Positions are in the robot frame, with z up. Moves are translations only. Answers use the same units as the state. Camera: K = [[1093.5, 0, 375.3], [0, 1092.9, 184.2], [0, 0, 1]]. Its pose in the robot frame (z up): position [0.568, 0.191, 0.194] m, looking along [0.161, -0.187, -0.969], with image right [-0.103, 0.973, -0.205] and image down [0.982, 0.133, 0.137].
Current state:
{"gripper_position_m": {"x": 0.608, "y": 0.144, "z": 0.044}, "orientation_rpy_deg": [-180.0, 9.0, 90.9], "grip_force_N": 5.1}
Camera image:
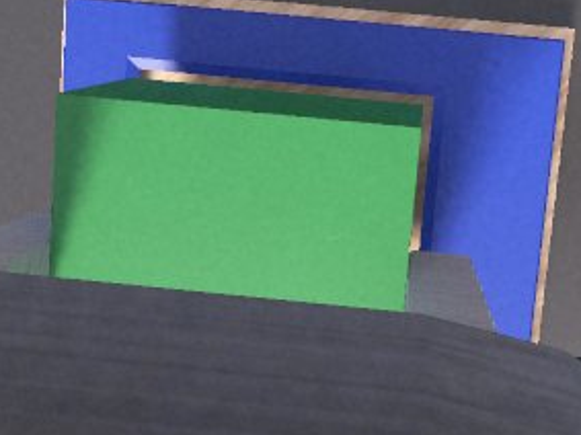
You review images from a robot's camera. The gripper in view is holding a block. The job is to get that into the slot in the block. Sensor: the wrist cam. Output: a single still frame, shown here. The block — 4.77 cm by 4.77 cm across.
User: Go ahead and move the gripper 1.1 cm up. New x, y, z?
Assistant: {"x": 0.608, "y": 0.144, "z": 0.055}
